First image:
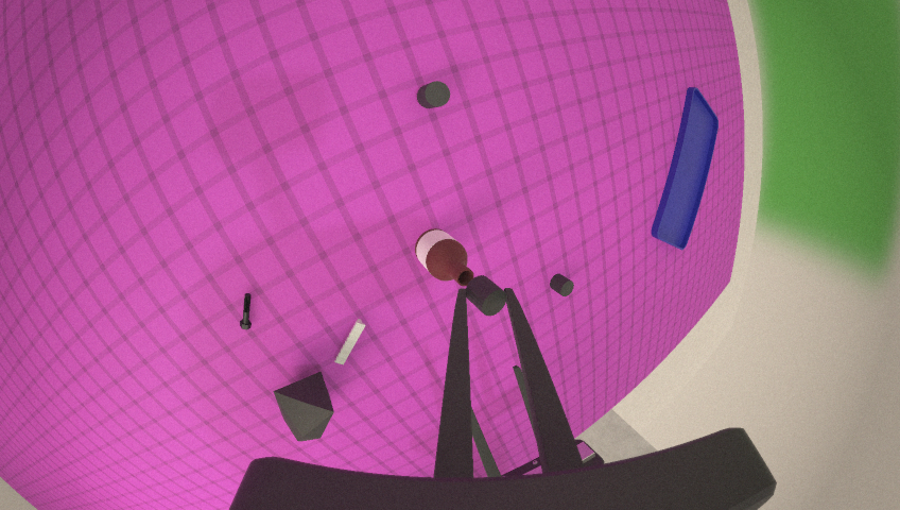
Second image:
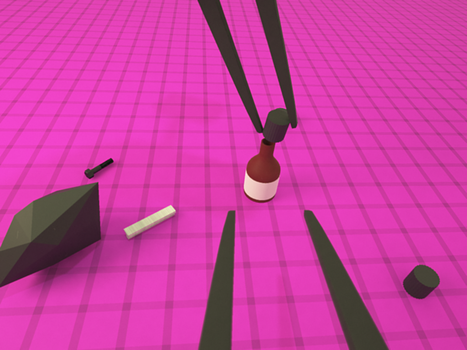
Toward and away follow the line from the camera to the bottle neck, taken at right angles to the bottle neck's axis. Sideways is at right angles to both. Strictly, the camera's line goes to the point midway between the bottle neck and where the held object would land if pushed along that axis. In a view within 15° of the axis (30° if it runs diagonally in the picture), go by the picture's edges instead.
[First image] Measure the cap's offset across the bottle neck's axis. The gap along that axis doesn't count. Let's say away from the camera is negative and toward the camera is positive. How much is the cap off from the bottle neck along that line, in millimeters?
-4.2 mm
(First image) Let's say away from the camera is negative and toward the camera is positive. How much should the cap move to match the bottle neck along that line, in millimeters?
+4.2 mm
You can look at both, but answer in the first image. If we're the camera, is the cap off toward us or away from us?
away from us
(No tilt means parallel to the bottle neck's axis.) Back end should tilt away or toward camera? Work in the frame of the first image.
toward
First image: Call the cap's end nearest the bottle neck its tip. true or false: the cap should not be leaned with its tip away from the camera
false
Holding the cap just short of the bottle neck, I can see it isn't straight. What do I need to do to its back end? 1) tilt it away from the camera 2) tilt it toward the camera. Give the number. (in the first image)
2
